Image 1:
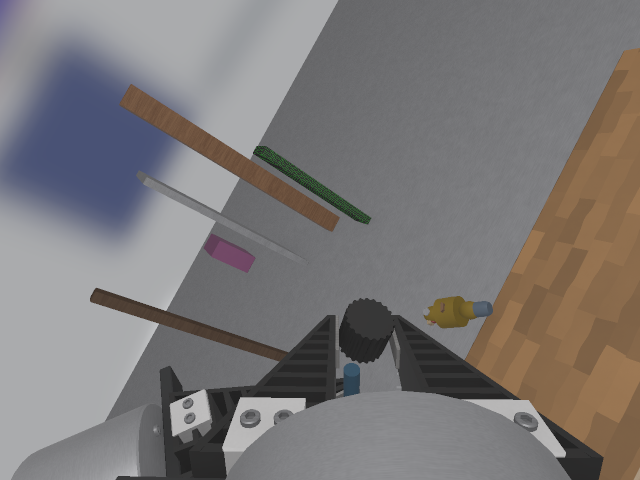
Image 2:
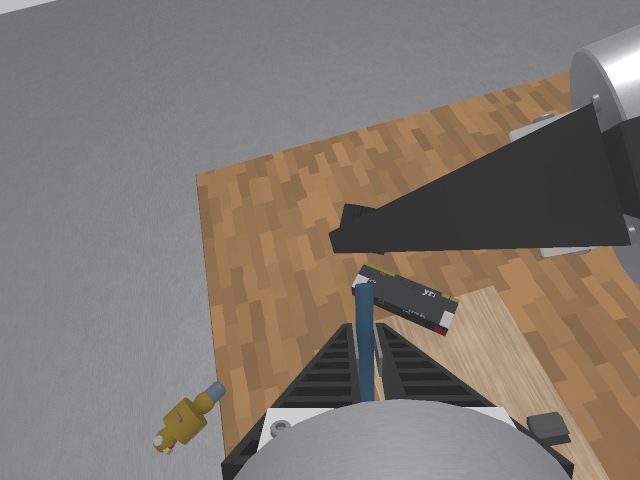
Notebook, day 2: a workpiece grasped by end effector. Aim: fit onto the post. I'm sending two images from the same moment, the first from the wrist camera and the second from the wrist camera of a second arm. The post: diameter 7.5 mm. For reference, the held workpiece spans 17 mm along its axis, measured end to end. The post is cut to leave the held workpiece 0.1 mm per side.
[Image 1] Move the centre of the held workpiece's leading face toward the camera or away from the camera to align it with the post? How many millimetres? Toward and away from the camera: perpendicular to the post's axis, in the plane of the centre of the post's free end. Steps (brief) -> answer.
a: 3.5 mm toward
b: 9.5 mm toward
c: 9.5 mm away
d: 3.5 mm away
Image 1: leading end at [360, 341], post at [351, 369]
Image 2: leading end at [359, 249], post at [363, 285]
Let g be the gap along the axis, d the offset away from image 1's camera, and s the offset to the right in image 1
s ≈ 3.4 mm
In image 1 it looks 11.6 mm out along the axis: 0.63 g + 0.77 d - 0.01 s = 11.6
In image 2 it looks 15.0 mm out along the axis: 0.97 g + 0.11 d + 0.24 s = 15.0
Solving: g = 14.2 mm, d = 3.5 mm
=> a
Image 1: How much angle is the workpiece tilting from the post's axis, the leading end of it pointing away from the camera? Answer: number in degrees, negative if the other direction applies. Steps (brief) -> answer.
Leading end at [360, 341]
10 mm back along its center line: [365, 328]
If it were straight, that would be at [360, 325]
The difference has a component of 2.7 px toward the camera
At about 1.72 px/mm, that's 2.7 / 1.72 = 1.6 mm
Its back end leans asin(1.6 / 10) = 9° that way, so its leading end points away from the camera
=> 9
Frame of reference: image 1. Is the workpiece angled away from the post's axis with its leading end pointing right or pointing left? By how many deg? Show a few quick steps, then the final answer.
Leading end at [360, 341]
10 mm back along its center line: [365, 328]
If it were straight, that would be at [360, 325]
The difference has a component of 5.3 px right
At about 2.4 px/mm, that's 5.3 / 2.4 = 2.2 mm
Its back end leans asin(2.2 / 10) = 13° that way, so its leading end points left
=> 13 deg left
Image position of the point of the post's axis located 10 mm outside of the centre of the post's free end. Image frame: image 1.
[351, 354]
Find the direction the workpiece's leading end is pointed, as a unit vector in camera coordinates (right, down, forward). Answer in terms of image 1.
[-0.17, 0.74, 0.66]
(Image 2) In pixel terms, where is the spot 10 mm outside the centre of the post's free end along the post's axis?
[363, 261]
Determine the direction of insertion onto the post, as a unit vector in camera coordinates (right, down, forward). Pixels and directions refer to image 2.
[0.03, 0.99, 0.14]
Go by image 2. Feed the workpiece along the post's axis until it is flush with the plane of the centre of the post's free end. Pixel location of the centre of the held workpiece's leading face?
[360, 282]
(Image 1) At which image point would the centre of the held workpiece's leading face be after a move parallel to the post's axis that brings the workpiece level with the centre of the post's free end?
[359, 364]
